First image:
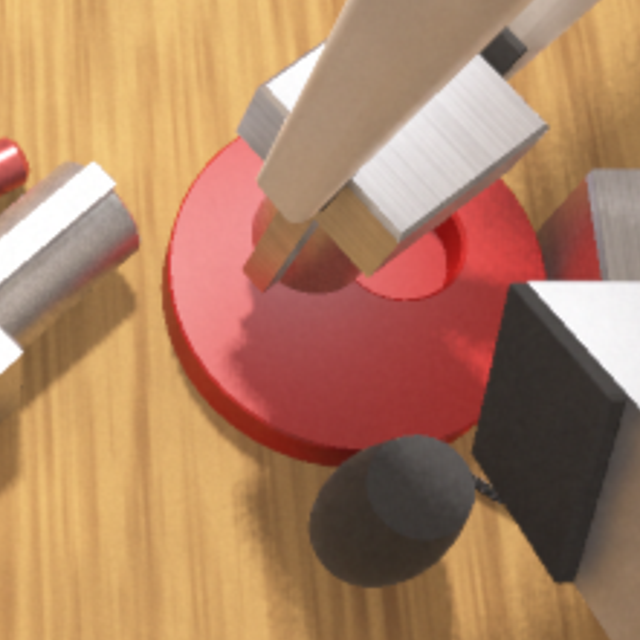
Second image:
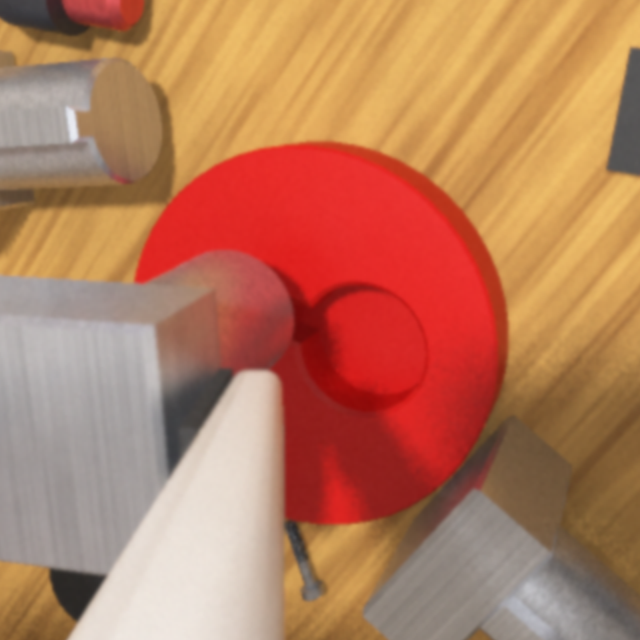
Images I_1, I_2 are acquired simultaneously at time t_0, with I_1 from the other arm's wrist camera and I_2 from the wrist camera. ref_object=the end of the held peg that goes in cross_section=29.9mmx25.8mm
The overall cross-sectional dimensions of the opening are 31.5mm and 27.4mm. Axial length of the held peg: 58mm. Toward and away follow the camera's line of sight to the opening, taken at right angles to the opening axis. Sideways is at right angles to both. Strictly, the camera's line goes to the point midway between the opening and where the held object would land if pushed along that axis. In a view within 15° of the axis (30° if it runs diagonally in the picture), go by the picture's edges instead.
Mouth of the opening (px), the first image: (400, 239)
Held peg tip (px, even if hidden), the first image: (310, 238)
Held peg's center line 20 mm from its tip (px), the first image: (338, 198)
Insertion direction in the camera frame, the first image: [0.03, 0.31, 0.95]
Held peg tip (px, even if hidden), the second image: (233, 312)
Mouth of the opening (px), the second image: (360, 350)
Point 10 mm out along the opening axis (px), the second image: (342, 365)
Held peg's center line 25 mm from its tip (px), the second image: (167, 358)
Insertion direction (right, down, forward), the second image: [0.25, -0.18, 0.95]
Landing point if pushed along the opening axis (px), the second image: (263, 296)
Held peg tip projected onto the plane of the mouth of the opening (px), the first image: (297, 262)

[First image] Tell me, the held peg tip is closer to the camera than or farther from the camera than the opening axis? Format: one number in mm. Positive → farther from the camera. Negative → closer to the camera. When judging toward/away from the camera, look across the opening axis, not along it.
-16.8

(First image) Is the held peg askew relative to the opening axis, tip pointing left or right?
Left

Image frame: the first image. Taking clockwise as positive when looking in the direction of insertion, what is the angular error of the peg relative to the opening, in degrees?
-17.9°
